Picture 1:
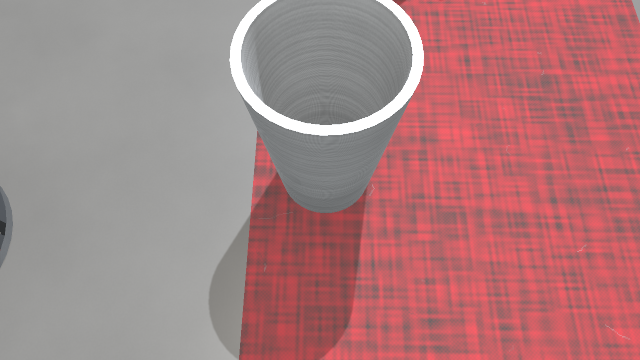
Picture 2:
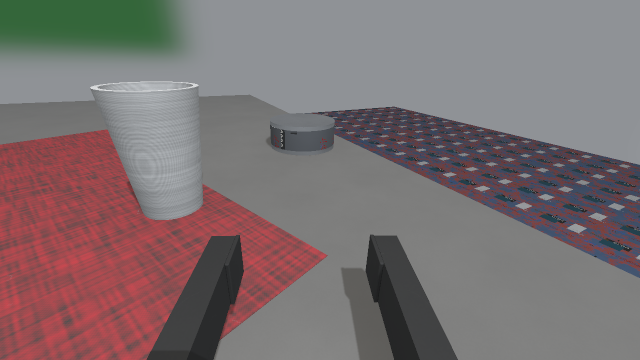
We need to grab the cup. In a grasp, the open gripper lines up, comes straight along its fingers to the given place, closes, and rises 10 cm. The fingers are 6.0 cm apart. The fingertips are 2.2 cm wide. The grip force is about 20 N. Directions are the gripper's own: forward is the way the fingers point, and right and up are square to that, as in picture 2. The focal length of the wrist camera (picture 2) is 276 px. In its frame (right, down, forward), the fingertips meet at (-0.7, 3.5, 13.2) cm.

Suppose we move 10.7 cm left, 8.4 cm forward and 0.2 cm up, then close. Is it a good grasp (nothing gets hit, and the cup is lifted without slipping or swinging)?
Yes
